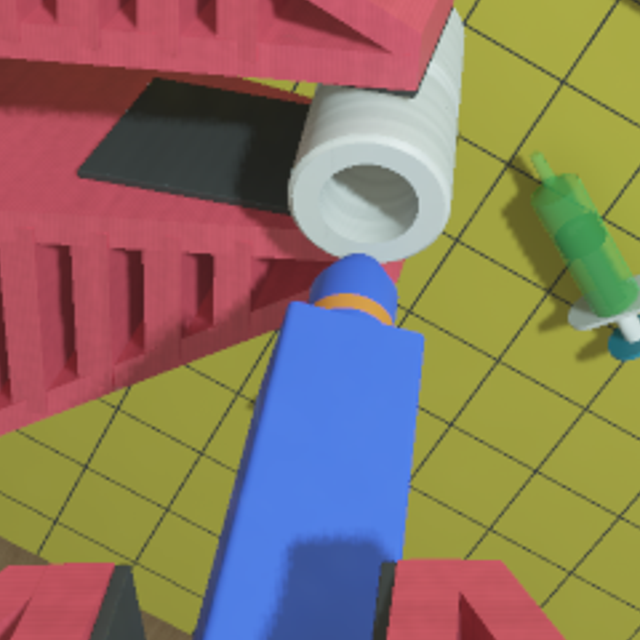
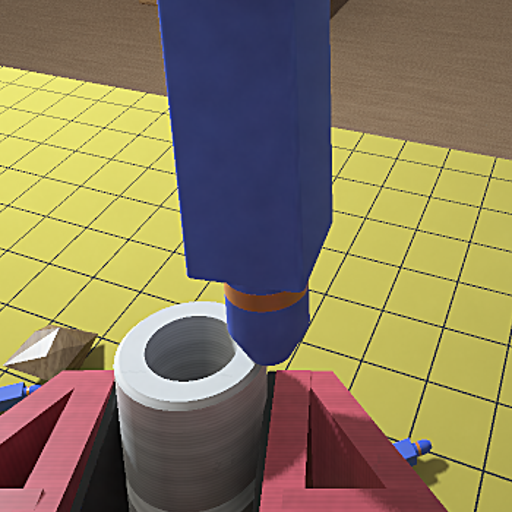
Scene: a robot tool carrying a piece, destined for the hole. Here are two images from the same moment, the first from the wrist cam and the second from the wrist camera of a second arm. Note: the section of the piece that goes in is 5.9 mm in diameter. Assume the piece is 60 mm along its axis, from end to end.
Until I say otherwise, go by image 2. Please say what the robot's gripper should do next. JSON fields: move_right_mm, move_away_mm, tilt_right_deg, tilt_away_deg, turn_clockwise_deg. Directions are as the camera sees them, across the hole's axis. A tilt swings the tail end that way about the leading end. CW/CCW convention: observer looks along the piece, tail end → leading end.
{"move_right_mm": -5.7, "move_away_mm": 1.3, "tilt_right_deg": 2, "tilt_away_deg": 0, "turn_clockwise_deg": 0}
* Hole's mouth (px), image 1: (368, 204)
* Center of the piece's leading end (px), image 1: (358, 272)
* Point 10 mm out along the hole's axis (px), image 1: (350, 310)
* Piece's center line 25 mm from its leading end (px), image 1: (298, 593)
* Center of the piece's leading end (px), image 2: (270, 349)
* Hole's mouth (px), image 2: (191, 346)
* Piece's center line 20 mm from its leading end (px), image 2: (255, 92)
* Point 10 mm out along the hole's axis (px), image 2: (185, 228)
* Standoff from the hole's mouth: 0.2 mm
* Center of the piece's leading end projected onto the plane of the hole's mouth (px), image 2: (270, 351)
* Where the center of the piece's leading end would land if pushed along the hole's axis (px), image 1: (359, 270)
